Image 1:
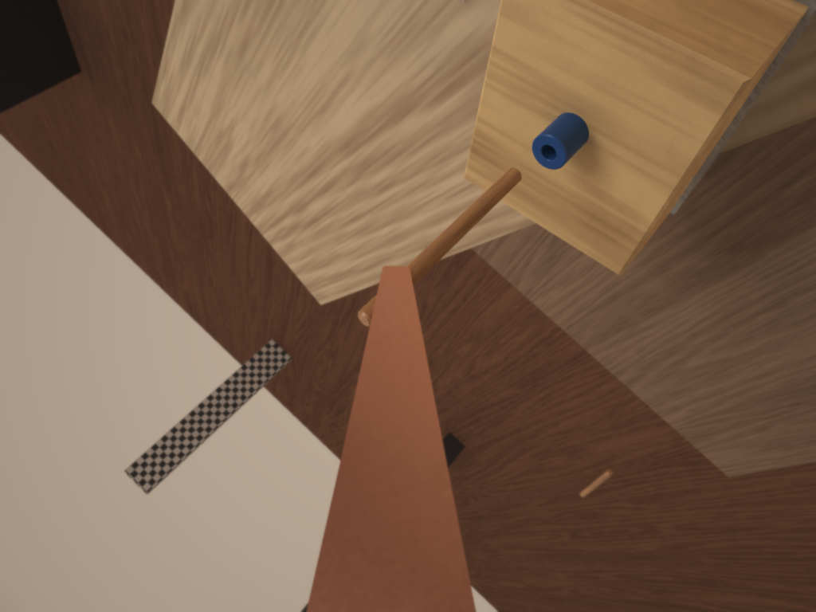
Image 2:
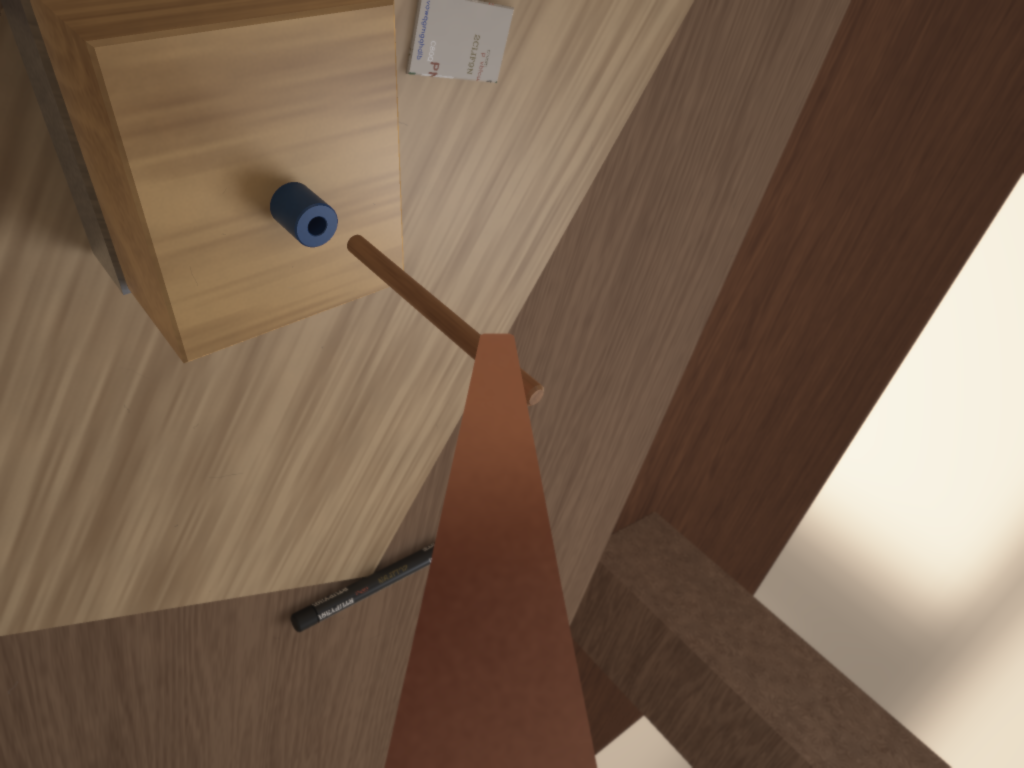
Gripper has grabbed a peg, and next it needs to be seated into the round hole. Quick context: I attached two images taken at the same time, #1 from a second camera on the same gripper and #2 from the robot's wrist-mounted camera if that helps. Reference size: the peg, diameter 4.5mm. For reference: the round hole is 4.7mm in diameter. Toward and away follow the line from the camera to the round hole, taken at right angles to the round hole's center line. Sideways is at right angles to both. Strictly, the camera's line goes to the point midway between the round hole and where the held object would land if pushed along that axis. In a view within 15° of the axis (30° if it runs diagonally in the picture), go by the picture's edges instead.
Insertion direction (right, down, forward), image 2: [-0.64, -0.55, 0.54]
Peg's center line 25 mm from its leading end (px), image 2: (417, 296)
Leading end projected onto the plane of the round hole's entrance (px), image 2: (327, 219)
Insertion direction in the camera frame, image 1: [0.63, -0.63, 0.45]
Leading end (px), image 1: (515, 173)
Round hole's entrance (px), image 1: (548, 152)
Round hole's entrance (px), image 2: (317, 226)
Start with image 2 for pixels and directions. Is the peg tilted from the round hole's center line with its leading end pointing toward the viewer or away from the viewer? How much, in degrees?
0°
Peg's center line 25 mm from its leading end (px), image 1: (461, 226)
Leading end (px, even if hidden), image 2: (354, 242)
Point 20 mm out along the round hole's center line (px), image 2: (362, 266)
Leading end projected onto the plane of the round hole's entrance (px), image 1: (539, 150)
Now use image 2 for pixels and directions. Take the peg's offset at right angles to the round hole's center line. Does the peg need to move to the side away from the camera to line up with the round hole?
No
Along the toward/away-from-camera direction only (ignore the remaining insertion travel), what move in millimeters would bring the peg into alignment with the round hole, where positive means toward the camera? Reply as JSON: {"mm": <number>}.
{"mm": 1}
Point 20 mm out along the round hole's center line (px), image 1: (508, 192)
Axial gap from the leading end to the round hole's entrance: 12 mm
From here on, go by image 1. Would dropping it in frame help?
Yes
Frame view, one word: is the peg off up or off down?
up
